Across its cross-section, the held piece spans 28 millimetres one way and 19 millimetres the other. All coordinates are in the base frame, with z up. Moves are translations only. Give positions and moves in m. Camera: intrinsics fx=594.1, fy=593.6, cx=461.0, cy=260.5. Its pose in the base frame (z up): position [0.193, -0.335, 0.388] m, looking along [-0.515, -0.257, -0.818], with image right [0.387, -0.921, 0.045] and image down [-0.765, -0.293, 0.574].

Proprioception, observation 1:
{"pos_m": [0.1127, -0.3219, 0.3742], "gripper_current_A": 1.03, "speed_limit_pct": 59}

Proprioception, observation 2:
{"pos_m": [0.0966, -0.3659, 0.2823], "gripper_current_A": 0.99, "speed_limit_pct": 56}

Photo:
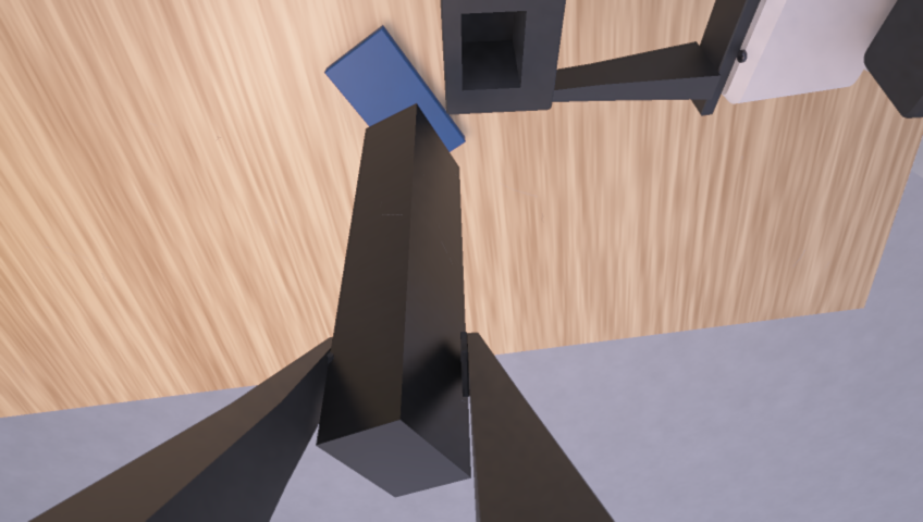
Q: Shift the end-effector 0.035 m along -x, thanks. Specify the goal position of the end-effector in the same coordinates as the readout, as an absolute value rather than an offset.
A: [0.0616, -0.3659, 0.2823]
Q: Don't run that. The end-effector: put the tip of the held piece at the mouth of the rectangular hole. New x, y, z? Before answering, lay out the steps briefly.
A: Now at [0.0966, -0.3659, 0.2823]
Move by [0.0325, -0.0158, -0.0231]
x: 0.0966 + 0.0325 = 0.1291
y: -0.3659 - 0.0158 = -0.3817
z: 0.2823 - 0.0231 = 0.2592
Answer: [0.1291, -0.3817, 0.2592]
